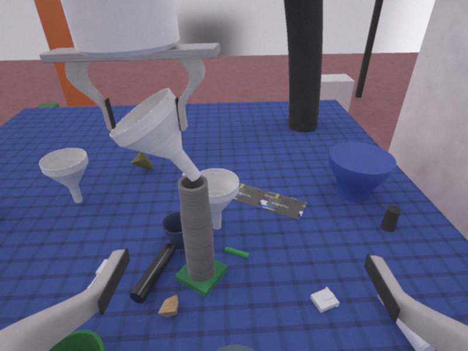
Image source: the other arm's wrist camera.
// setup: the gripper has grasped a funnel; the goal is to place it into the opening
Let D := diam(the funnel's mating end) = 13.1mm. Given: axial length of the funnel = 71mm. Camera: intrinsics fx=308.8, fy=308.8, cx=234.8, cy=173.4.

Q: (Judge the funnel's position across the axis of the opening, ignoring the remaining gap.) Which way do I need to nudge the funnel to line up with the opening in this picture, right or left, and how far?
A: Left, 3 mm
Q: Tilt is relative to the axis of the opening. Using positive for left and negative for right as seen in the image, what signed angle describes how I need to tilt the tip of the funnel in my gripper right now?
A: 32°
